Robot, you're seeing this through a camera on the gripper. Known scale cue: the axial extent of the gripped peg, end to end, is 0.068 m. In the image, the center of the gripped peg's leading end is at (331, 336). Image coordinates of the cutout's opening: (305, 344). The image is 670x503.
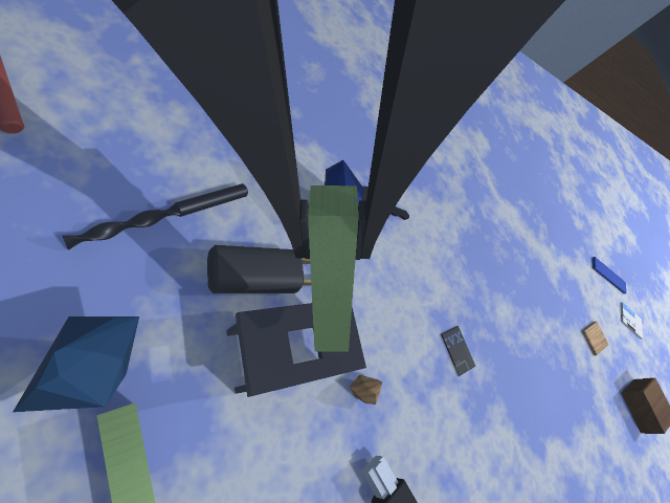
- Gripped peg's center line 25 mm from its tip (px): (332, 298)

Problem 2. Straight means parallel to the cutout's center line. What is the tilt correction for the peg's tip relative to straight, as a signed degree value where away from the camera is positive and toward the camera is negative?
-18°

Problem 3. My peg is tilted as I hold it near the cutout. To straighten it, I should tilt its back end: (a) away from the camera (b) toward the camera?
a
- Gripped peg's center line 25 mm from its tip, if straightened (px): (366, 324)
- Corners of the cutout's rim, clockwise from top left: (287, 330), (316, 326), (322, 357), (293, 364)
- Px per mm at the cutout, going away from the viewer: 2.0
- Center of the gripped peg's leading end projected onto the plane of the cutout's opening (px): (305, 346)
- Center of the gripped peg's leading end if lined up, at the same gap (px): (331, 334)
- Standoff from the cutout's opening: 24.3 mm

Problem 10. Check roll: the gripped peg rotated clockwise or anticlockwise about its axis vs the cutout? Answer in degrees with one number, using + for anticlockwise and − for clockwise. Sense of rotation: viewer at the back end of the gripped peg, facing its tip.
-20

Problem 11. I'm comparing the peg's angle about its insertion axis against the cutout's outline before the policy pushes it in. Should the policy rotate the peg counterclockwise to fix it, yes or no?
Yes.
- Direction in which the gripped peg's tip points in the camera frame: [-0.01, 0.70, 0.71]
